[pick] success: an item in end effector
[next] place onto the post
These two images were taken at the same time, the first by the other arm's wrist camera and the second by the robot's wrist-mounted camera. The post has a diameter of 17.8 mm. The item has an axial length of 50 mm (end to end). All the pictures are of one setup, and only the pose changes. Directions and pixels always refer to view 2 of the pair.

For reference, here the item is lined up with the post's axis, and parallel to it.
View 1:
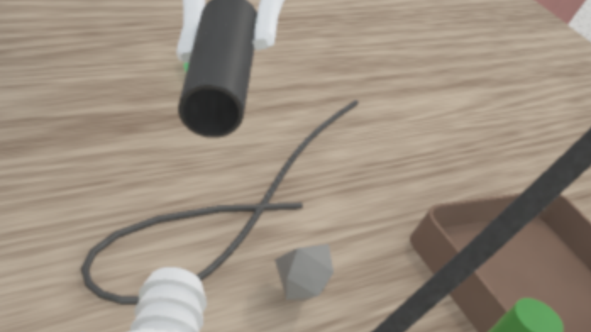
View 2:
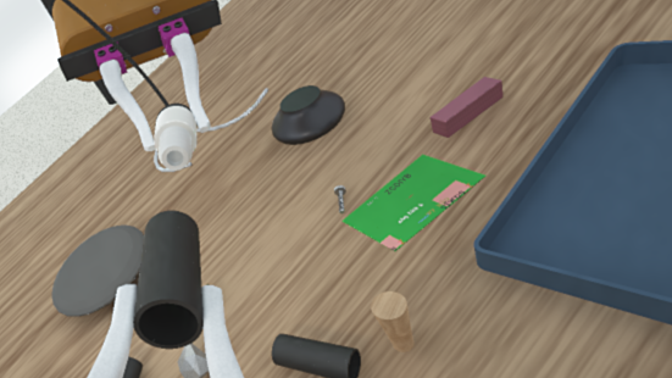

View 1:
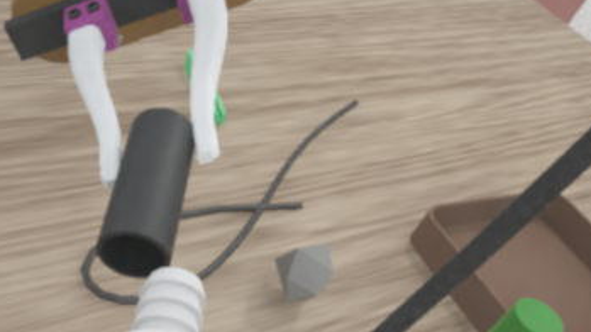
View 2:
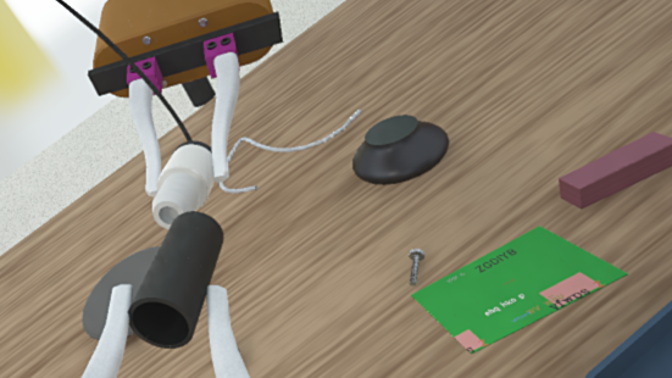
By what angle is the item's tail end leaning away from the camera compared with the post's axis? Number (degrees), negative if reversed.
0

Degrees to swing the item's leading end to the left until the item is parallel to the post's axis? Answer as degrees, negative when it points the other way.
0
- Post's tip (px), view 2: (168, 215)
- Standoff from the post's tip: 10 mm

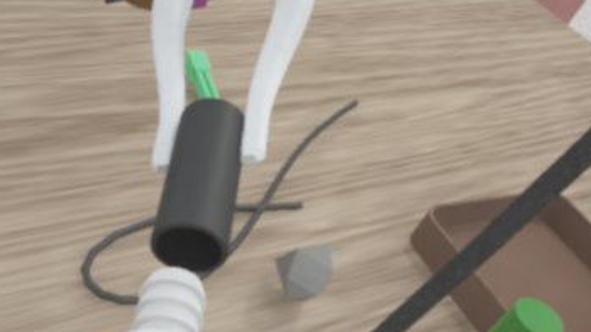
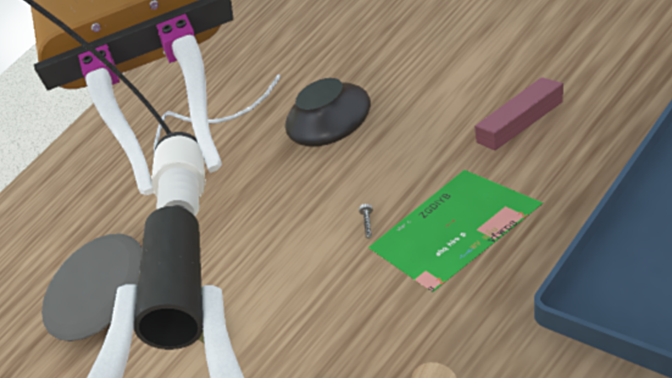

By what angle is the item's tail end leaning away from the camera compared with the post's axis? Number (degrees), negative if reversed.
0

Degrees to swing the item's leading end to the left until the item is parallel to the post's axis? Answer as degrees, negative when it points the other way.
0
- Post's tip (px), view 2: (177, 213)
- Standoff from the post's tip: 11 mm
